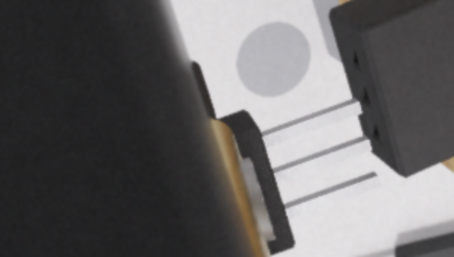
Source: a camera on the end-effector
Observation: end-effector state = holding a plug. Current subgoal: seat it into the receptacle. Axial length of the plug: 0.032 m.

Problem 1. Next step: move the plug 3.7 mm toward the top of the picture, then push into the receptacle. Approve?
No. Tilt the plug's rear end 4 degrees toward the bottom of the picture and 4 degrees to the near side, pivoting on its leading end. Then make that move, and push it straight in.
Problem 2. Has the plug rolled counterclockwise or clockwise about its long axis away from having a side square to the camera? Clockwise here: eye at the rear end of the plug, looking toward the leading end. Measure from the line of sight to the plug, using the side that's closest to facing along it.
clockwise
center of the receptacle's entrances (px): (363, 95)
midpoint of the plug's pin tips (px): (368, 142)
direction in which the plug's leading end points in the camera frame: [0.94, -0.34, -0.03]
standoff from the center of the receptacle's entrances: 1.5 mm
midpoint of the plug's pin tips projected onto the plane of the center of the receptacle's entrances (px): (384, 135)
